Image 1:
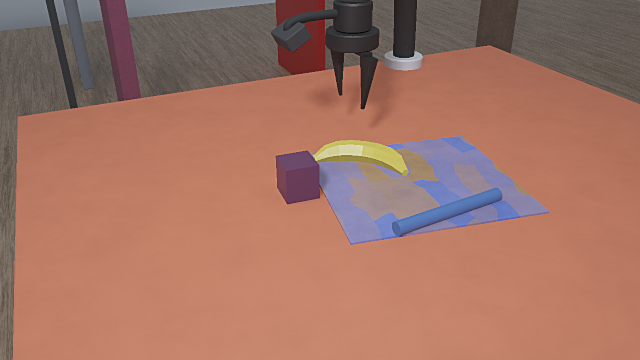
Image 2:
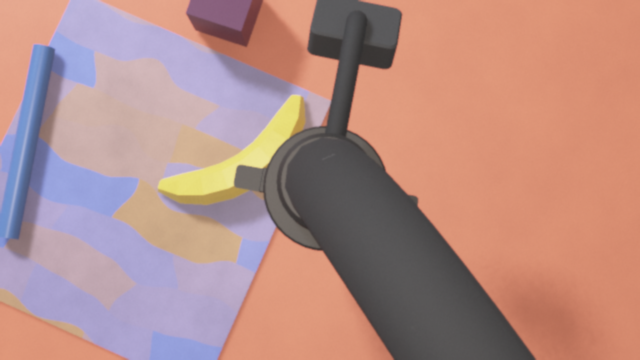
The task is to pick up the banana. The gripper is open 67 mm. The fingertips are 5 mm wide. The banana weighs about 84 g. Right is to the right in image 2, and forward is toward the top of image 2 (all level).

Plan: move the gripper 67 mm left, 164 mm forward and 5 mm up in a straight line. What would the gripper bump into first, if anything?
Nothing
